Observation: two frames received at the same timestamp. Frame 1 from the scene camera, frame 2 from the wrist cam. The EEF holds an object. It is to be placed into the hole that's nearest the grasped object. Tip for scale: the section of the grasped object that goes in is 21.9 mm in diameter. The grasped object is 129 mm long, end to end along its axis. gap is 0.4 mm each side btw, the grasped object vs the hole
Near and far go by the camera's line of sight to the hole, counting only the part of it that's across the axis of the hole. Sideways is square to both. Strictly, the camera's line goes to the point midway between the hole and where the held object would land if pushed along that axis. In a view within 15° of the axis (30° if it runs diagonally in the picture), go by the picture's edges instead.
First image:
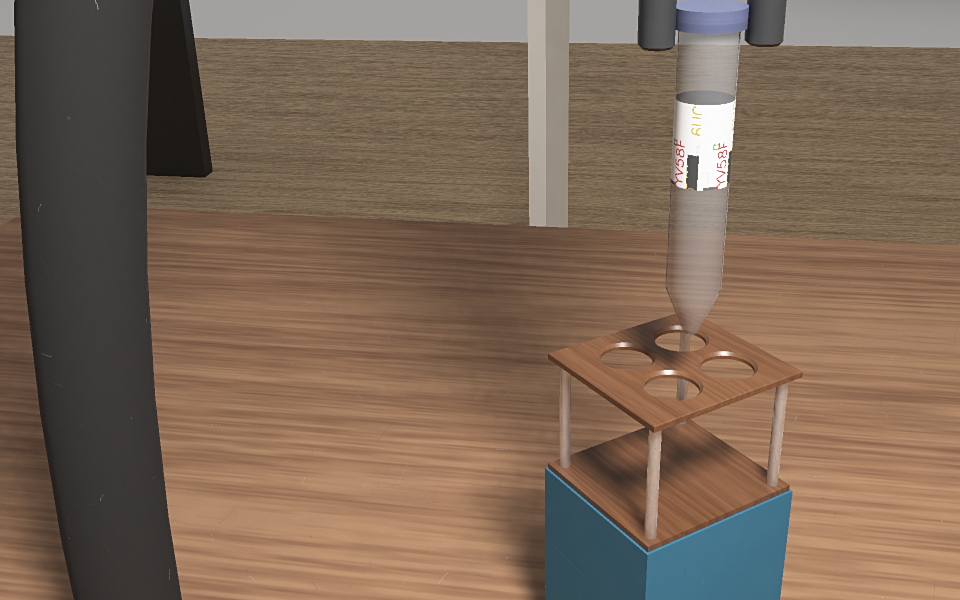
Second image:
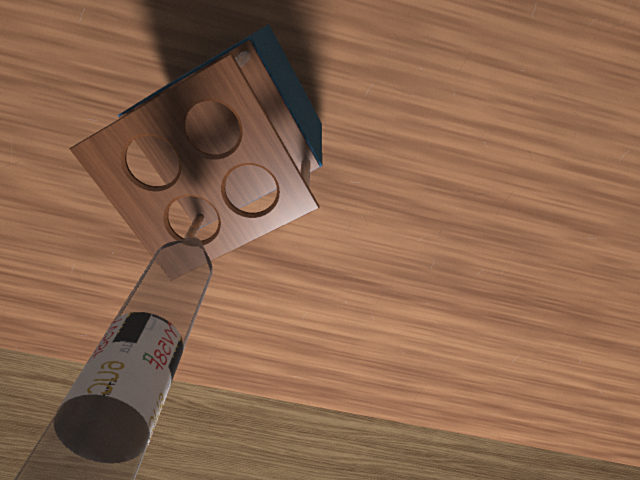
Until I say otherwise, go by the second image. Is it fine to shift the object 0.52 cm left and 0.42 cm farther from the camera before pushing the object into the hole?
Yes. It's already straight, so go ahead.
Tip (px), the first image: [690, 331]
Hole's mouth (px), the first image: [671, 384]
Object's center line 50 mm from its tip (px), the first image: [697, 215]
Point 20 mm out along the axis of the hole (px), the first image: [674, 341]
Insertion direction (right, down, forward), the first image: [0.03, 0.91, 0.42]
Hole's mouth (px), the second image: [192, 221]
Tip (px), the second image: [194, 243]
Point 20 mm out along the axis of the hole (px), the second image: [181, 241]
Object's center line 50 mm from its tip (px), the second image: [159, 315]
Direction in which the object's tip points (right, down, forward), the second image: [0.00, -0.45, 0.89]
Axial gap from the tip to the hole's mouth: 2.39 cm
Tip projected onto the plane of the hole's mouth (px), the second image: [206, 219]
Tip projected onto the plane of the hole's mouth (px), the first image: [687, 382]
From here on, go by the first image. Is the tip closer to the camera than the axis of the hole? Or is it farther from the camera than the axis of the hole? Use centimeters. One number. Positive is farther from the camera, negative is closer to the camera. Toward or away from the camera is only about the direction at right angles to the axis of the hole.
0.26
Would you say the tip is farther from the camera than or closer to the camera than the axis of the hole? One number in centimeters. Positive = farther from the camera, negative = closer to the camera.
0.26
